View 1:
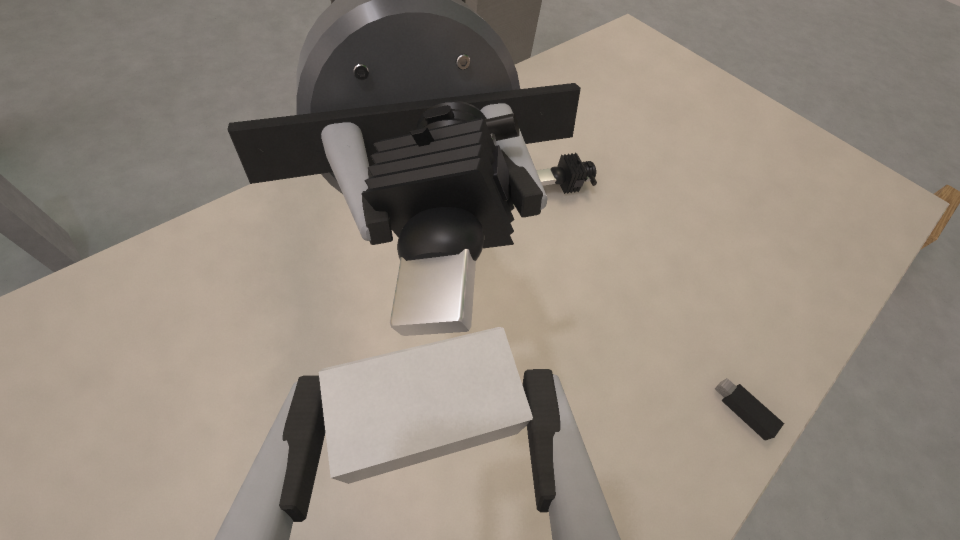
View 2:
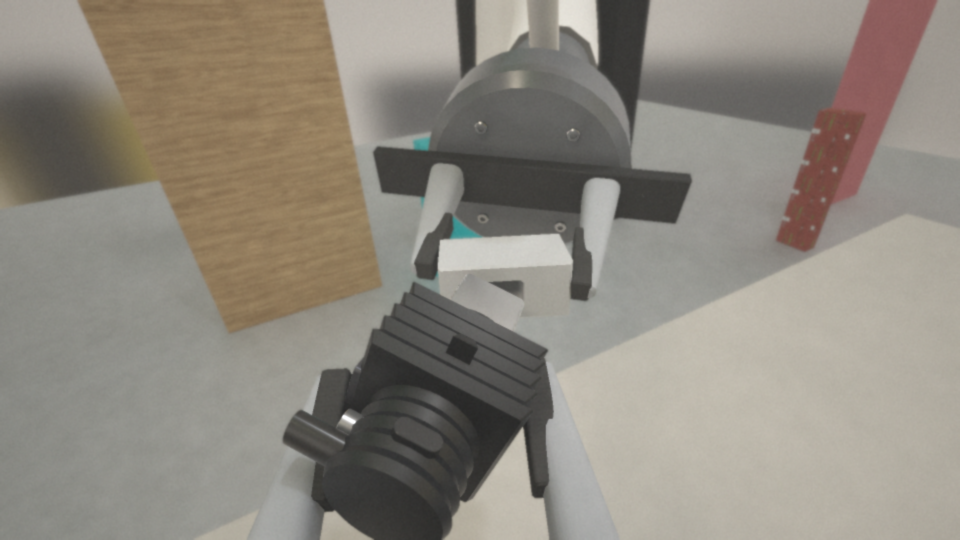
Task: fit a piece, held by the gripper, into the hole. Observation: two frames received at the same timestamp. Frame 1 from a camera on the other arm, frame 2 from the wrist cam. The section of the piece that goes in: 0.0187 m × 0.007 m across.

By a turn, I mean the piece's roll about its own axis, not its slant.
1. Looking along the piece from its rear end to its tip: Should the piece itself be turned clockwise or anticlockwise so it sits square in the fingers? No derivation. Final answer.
anticlockwise
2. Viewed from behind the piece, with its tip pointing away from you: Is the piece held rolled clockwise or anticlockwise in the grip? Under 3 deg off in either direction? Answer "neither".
clockwise
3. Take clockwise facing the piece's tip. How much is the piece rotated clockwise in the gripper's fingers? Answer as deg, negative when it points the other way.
-23.4
